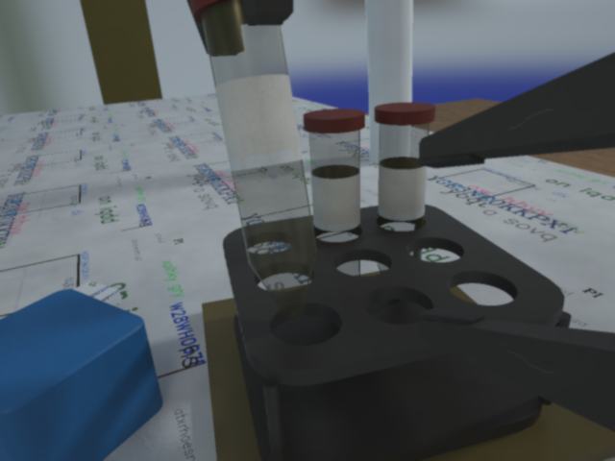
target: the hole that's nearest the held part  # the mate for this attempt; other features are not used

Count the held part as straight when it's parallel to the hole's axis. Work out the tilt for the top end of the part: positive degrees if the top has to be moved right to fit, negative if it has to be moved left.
+6°

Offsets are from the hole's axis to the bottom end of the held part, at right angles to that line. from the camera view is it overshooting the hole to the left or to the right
to the left

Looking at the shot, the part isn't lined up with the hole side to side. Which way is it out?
Left

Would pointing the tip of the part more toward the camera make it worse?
Yes

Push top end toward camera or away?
toward

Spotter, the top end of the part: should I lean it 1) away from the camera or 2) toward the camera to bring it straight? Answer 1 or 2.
2
